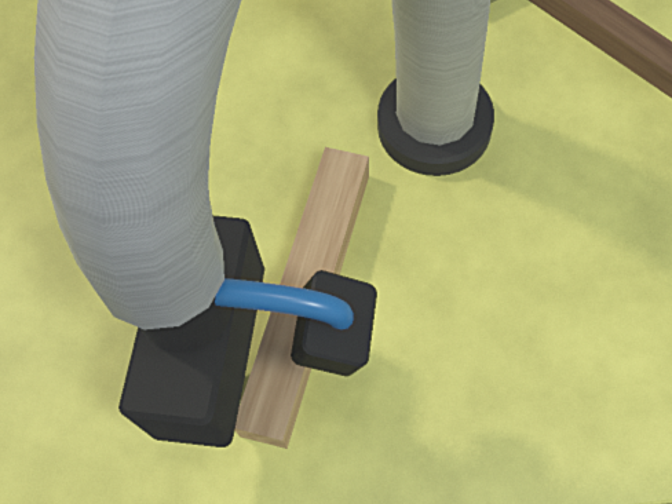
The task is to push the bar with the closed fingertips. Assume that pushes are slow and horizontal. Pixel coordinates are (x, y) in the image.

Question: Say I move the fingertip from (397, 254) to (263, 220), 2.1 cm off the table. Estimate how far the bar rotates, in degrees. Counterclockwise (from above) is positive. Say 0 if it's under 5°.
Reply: 33
